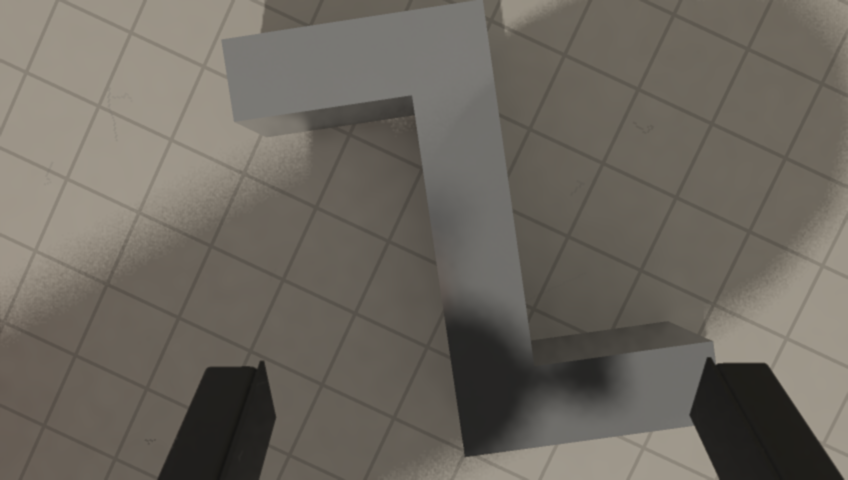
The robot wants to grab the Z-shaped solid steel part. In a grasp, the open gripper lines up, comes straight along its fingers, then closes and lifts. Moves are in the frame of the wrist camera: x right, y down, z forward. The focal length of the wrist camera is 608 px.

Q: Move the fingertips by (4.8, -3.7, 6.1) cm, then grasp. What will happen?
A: A finger hits the Z-shaped solid steel part on the way in.

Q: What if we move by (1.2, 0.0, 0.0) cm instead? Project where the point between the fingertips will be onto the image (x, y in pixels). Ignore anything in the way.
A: (538, 388)

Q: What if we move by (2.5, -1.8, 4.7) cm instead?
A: (553, 288)
